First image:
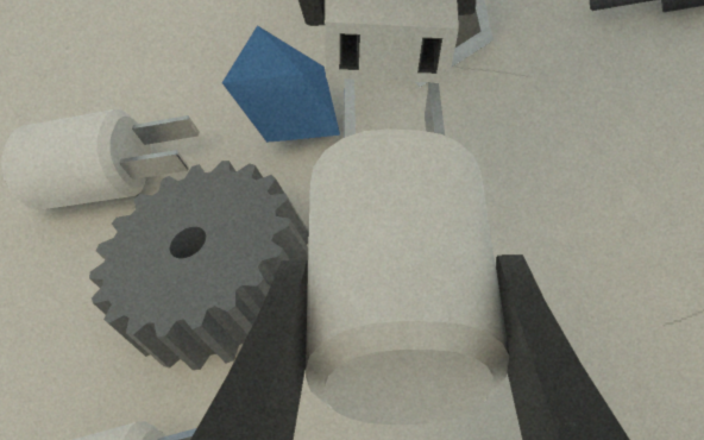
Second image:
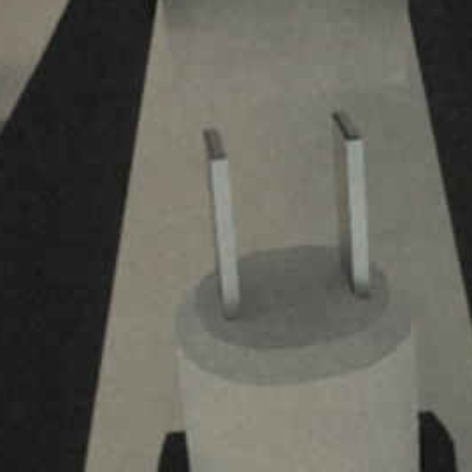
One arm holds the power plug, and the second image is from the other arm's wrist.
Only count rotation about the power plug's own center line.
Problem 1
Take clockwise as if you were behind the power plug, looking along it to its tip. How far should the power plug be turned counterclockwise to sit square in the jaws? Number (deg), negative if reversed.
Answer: 6
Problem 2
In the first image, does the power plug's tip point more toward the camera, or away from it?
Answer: away
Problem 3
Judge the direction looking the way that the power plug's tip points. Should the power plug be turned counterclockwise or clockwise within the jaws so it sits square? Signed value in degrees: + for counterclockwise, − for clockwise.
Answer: 6
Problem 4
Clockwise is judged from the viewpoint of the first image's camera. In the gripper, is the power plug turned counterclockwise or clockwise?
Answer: clockwise
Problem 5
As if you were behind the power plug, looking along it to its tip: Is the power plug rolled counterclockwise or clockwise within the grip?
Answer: clockwise
